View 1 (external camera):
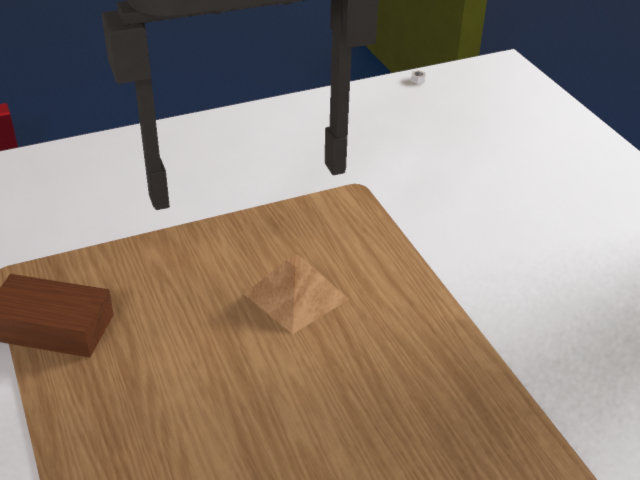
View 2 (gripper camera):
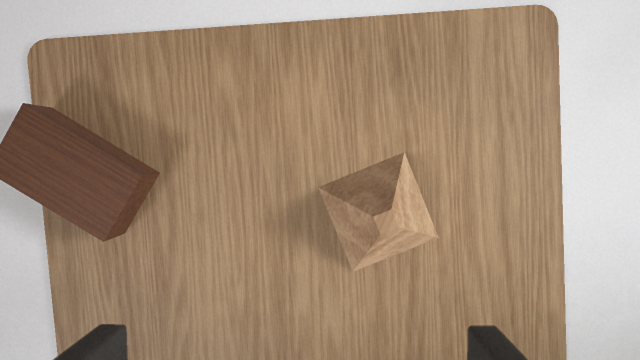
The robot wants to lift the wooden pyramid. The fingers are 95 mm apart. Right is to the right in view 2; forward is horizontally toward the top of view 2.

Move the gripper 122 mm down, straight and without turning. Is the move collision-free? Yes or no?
No

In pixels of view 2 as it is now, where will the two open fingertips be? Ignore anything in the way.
[229, 250] and [397, 250]
